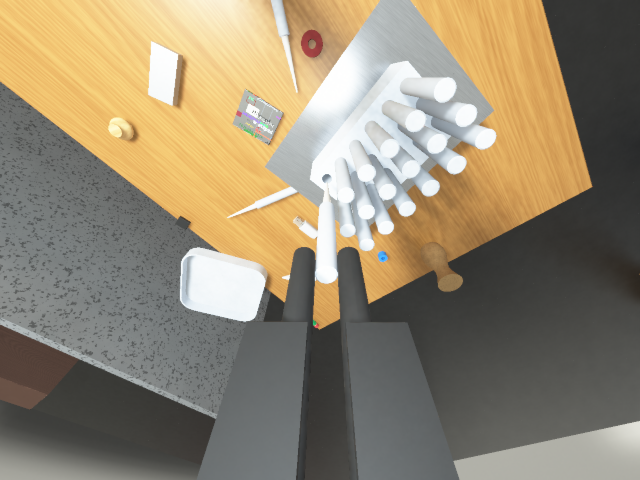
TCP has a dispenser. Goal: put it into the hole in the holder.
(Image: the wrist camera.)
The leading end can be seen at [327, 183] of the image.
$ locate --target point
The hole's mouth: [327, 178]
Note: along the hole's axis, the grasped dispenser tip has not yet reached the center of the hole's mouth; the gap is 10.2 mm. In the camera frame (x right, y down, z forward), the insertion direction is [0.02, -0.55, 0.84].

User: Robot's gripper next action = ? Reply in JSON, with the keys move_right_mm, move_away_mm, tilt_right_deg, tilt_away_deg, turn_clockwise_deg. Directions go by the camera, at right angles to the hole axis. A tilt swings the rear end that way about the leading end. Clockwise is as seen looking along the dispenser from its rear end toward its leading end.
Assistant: {"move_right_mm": 0.0, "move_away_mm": -0.7, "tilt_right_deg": 0, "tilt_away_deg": 0, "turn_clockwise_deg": 0}
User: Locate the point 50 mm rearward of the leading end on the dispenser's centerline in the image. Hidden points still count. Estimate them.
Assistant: [326, 205]
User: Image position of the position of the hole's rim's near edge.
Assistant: [327, 173]
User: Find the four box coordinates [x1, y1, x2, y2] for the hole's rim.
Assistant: [321, 173, 332, 183]
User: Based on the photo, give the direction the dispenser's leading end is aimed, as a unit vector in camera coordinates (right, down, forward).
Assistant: [0.03, -0.54, 0.84]
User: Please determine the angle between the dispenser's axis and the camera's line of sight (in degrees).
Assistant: 20 deg
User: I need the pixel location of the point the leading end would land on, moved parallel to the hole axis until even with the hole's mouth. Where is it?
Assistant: [327, 179]
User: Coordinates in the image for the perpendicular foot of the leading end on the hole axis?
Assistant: [327, 182]
